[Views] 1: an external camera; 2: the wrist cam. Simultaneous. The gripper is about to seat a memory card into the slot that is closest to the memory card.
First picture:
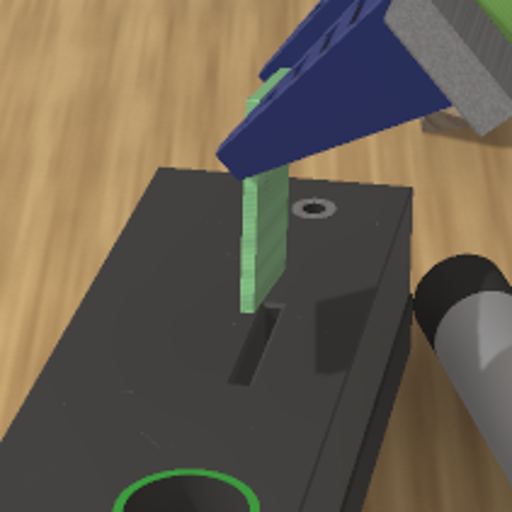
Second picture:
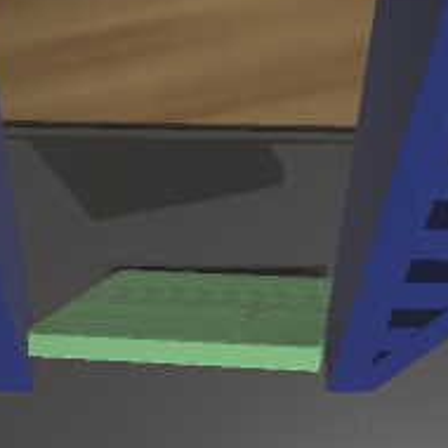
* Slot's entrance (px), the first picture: [257, 342]
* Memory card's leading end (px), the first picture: [263, 290]
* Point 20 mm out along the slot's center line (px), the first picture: [255, 229]
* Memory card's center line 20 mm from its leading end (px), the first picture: [267, 163]
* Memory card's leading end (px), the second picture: [230, 283]
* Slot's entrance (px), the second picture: [217, 279]
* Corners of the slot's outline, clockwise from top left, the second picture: [112, 267], [321, 268], [320, 291], [112, 290]
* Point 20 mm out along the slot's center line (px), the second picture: [226, 314]
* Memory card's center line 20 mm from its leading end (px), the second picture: [196, 321]
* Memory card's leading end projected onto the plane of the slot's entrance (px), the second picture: [225, 268]
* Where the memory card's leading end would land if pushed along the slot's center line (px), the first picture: [264, 346]

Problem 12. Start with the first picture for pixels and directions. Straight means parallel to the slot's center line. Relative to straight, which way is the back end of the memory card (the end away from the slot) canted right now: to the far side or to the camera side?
Far side

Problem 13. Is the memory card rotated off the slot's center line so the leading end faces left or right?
Left

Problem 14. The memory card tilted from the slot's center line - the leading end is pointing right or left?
Left

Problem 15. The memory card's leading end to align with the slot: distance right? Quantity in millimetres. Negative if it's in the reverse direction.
-1.1

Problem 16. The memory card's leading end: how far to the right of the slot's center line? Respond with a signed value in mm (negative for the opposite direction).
1.1

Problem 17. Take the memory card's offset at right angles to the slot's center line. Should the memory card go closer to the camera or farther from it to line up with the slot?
Farther

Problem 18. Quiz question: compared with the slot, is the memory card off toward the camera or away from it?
Toward it

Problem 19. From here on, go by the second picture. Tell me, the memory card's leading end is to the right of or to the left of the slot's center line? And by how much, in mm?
0.9 mm right
